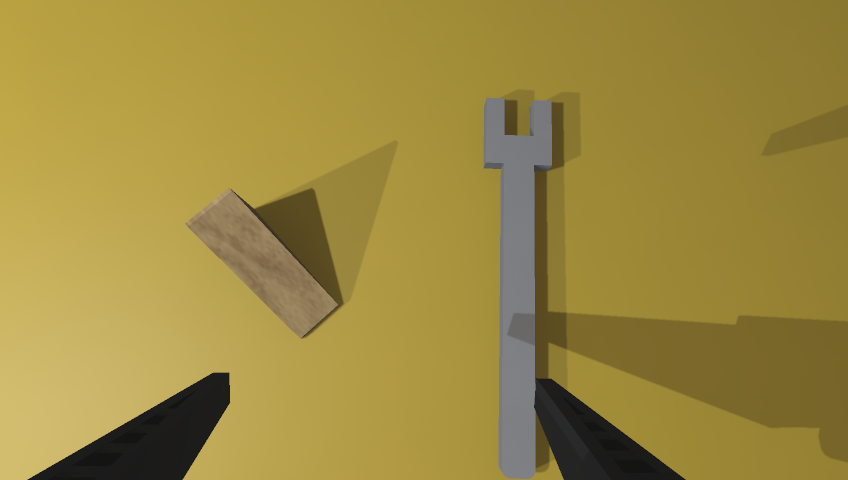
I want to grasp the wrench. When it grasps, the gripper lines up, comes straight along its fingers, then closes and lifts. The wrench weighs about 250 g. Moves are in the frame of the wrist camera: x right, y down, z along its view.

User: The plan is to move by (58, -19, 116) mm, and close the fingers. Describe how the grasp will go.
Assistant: It's held firmly, and lifts cleanly.

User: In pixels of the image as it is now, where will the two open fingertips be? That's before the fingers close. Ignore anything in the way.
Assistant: (434, 281) and (600, 285)

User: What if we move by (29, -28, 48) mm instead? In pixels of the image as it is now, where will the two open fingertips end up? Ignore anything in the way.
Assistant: (358, 273) and (585, 278)

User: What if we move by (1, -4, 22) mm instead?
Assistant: (258, 355) and (521, 360)
